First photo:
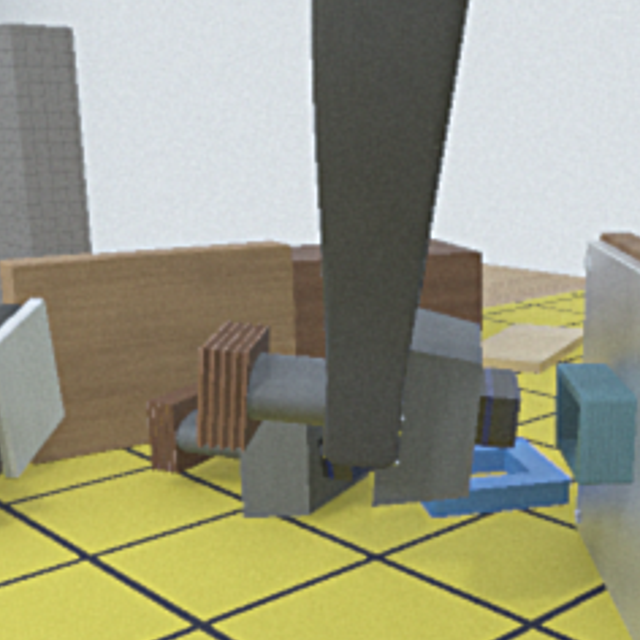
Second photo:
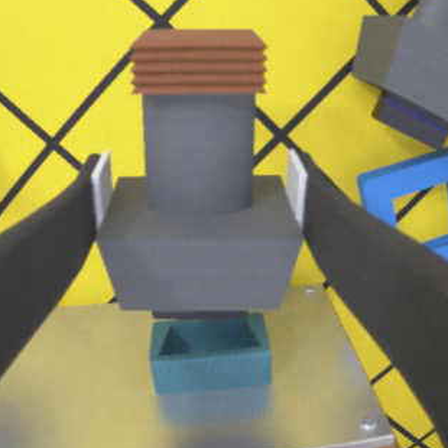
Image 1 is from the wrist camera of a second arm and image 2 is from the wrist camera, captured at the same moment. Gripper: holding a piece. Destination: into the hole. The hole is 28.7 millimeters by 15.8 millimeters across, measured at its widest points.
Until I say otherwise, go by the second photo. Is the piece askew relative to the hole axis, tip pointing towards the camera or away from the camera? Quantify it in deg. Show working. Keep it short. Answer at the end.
If it were straight, the piece would be seen about 59° from end-on
It's seen about 54° from end-on
Its back end leans 59 - 54 = 5° towards the camera, so its tip points away from the camera
Answer: away, 5°
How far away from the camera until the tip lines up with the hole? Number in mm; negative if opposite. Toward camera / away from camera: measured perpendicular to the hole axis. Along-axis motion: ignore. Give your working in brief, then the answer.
The second photo: tip at (200, 305), hole at (208, 335)
The first photo: tip at (515, 410), hole at (567, 421)
Let g be the gap along the axis, d the offset away from the second photo's camera, and s the offset to the right in the second photo
s ≈ -1.5 mm
In the second photo it looks 8.3 mm out along the axis: 0.83 g + 0.56 d = 8.3
In the first photo it looks -2.9 mm across the axis (down is positive): 0.96 d - 0.27 s = -2.9
Solving: g = 12.3 mm, d = -3.4 mm
Answer: 3.4
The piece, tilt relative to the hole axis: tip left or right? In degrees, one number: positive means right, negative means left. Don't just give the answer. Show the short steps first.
Tip at (200, 305)
50 mm back along its center line: (198, 125)
If it were straight, that would be at (181, 121)
The difference has a component of 17.2 px right
At about 4.33 px/mm, that's 17.2 / 4.33 = 4.0 mm
Its back end leans asin(4.0 / 50) = 5° that way, so its tip points left
Answer: -5
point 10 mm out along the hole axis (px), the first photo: (525, 422)
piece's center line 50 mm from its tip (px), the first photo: (301, 389)
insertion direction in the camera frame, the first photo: [1.00, -0.02, 0.08]
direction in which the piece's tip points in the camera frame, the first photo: [1.00, 0.09, 0.02]
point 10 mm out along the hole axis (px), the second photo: (205, 306)
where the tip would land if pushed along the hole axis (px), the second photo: (204, 343)
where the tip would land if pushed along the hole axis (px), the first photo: (568, 409)
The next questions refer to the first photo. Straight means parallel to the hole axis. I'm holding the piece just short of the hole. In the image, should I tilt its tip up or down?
Up
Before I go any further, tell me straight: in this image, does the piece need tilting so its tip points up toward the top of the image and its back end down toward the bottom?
Yes
